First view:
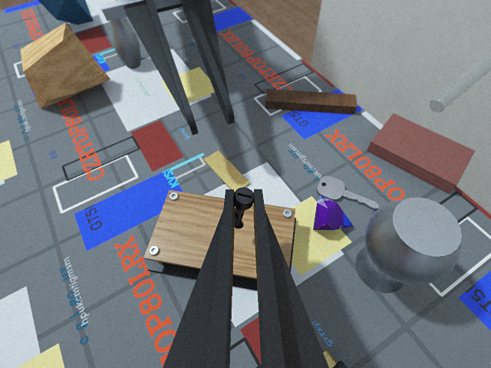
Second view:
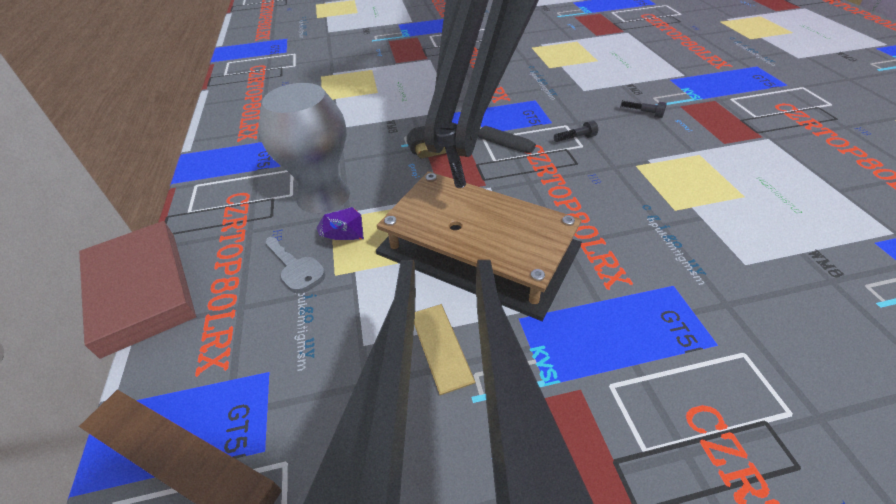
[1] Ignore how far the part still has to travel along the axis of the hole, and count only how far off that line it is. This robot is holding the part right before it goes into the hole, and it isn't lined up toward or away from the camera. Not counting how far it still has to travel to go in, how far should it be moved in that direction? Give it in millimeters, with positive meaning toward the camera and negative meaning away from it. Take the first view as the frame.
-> -8 mm
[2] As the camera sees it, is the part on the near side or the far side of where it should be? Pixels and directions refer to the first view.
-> the near side
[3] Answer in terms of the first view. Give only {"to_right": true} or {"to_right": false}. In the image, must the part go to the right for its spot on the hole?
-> {"to_right": true}
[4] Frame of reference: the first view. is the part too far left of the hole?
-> yes
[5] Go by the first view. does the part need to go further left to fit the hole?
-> no
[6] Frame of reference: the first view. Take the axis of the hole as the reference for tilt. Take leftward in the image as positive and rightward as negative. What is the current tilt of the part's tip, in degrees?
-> 11°
